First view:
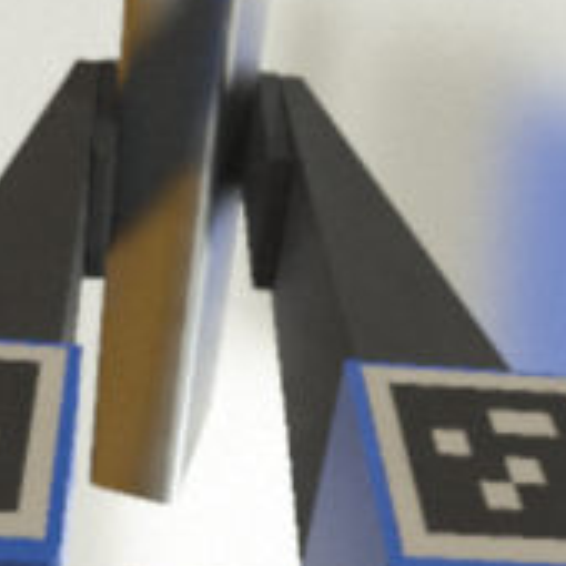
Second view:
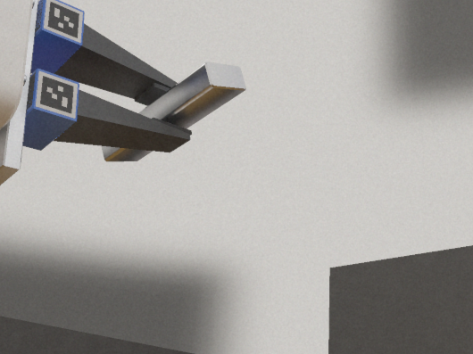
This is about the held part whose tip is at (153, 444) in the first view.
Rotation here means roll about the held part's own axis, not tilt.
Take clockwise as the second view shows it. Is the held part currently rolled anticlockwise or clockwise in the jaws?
Anticlockwise
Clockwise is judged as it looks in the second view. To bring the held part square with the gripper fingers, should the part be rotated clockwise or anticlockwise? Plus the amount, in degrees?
Clockwise, 16.3°
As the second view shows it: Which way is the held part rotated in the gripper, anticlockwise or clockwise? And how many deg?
Anticlockwise, 16.3°
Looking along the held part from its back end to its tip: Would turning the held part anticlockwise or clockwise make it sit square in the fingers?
Anticlockwise
